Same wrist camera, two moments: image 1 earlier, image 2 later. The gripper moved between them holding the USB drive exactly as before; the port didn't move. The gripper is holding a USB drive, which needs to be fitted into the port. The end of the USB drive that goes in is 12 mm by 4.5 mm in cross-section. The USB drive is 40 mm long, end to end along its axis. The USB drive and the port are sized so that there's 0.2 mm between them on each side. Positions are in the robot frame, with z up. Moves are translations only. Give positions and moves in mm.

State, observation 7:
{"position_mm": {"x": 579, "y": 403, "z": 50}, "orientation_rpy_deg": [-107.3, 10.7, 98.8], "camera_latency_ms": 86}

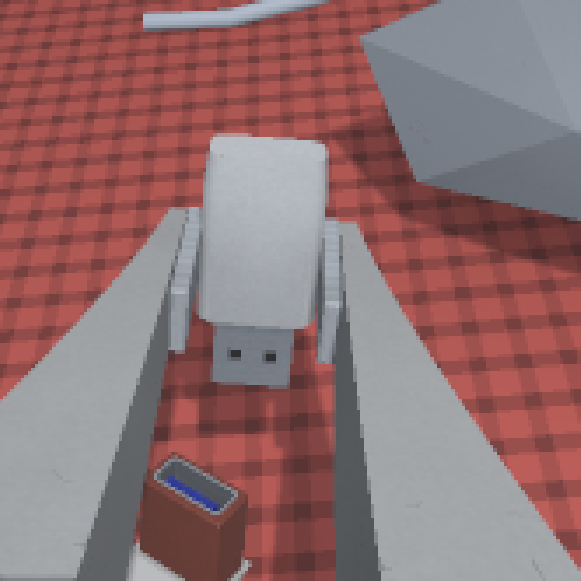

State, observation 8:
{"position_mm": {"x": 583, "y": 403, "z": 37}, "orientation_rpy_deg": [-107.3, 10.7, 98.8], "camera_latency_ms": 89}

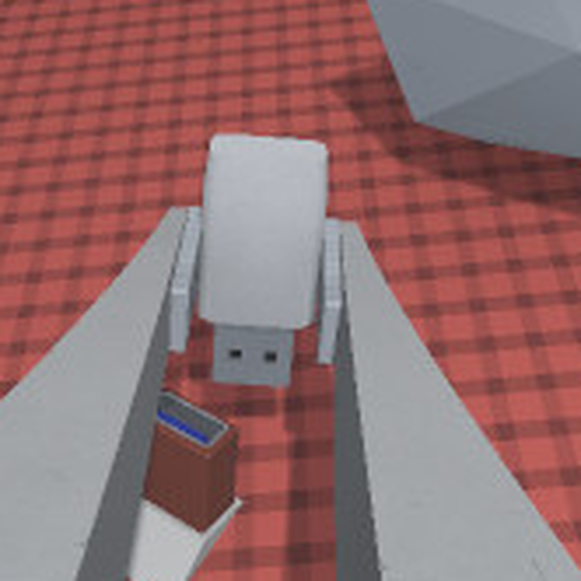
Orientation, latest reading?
[-107.3, 10.7, 98.8]

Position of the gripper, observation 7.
{"x": 579, "y": 403, "z": 50}

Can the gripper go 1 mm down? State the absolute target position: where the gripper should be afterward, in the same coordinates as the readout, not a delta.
{"x": 583, "y": 403, "z": 36}
